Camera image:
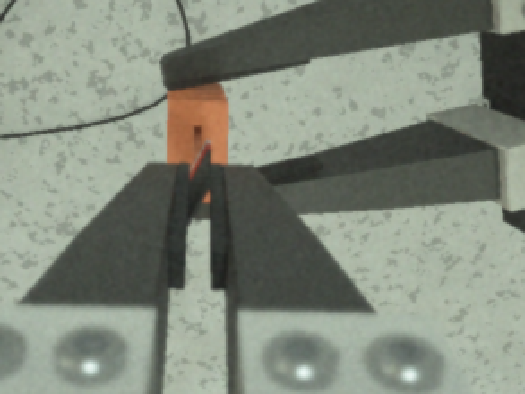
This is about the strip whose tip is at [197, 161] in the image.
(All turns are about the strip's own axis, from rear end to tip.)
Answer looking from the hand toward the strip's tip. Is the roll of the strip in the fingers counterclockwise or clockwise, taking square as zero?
Clockwise

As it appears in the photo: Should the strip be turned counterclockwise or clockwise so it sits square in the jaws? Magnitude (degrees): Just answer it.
Counterclockwise, 27°
